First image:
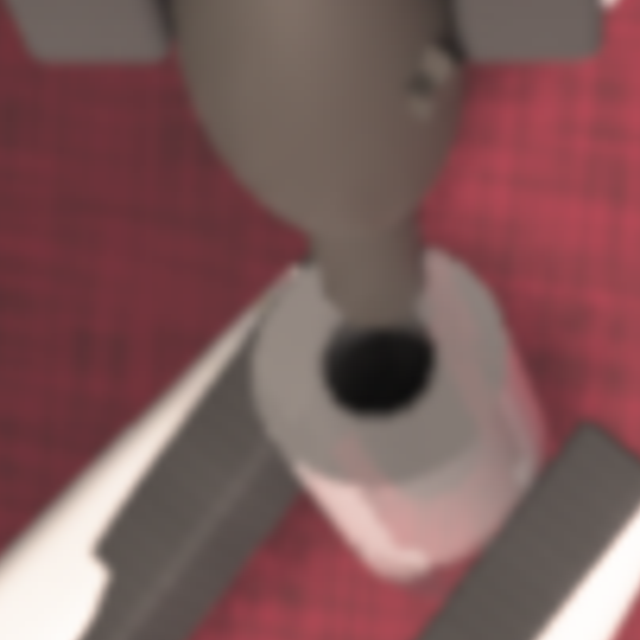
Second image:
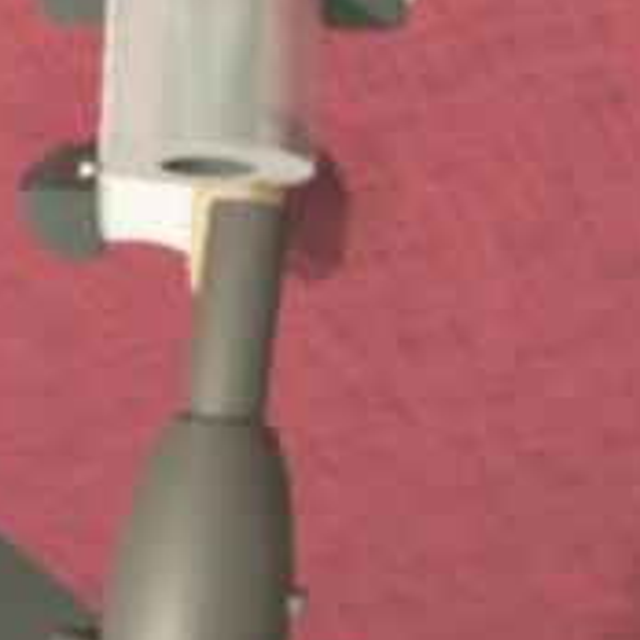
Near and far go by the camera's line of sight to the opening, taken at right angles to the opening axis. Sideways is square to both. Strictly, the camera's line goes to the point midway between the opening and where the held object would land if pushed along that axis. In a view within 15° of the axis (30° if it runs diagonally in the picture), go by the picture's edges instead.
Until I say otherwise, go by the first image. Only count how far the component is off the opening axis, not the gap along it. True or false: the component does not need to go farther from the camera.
True

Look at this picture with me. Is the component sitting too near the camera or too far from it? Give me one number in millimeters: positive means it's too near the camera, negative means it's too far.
-4 mm

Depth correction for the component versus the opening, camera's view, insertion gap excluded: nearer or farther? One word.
nearer

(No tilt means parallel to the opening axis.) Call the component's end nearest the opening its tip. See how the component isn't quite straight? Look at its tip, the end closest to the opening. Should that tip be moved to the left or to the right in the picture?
Right

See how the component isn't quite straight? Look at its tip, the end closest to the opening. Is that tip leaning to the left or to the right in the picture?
Left

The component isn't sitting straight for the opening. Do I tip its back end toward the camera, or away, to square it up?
Away

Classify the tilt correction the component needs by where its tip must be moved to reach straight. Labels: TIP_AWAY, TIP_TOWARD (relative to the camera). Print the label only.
TIP_TOWARD

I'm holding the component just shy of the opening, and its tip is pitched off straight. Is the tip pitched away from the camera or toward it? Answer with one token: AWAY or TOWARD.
AWAY

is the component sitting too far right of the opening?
yes

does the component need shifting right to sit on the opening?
no
